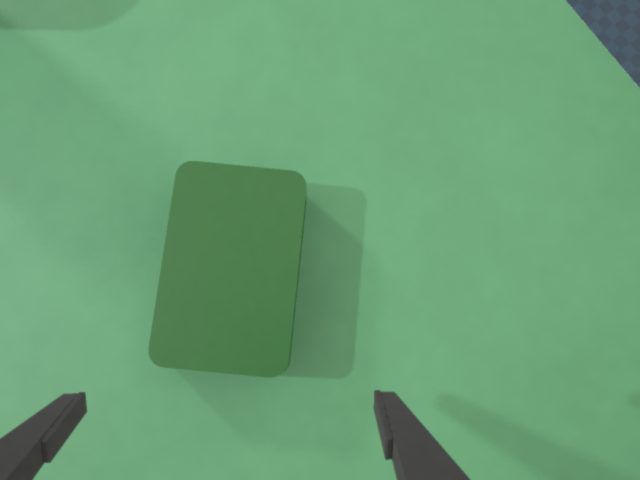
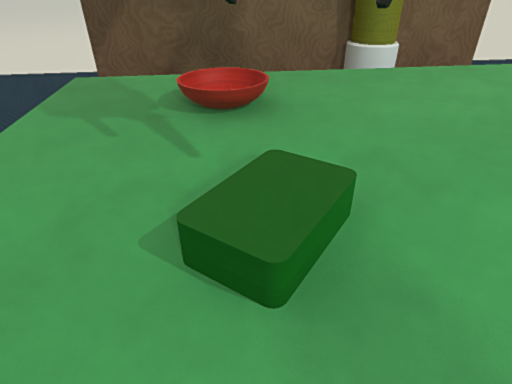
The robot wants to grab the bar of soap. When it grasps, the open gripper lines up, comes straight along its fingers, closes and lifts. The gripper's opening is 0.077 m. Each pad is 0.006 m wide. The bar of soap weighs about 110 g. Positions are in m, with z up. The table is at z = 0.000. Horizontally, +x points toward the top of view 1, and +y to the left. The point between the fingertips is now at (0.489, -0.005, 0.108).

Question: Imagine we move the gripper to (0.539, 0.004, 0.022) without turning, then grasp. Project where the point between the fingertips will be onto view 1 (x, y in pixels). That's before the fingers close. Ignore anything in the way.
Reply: (239, 267)

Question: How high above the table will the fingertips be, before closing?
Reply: 0.022 m

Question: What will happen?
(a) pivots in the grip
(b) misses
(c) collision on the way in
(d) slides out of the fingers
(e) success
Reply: e

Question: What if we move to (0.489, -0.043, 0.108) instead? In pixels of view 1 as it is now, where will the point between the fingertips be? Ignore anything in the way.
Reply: (372, 400)

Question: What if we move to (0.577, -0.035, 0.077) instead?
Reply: (336, 138)

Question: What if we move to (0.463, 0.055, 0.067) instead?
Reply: (62, 473)

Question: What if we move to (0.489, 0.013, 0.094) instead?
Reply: (176, 396)
